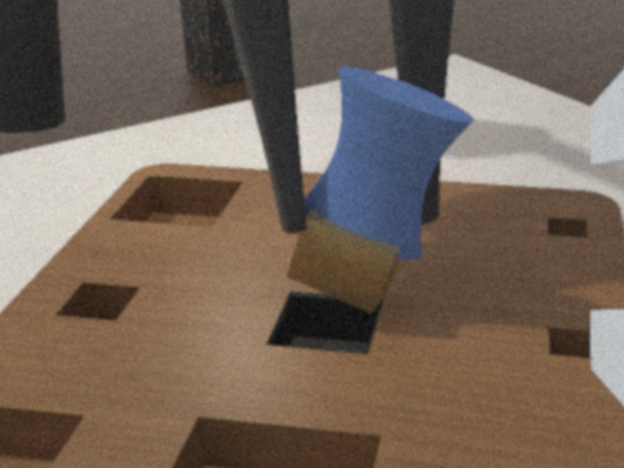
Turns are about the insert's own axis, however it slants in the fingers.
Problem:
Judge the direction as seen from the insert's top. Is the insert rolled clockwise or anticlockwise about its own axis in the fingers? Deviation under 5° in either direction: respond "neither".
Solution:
clockwise
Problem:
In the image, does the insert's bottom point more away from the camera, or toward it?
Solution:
away
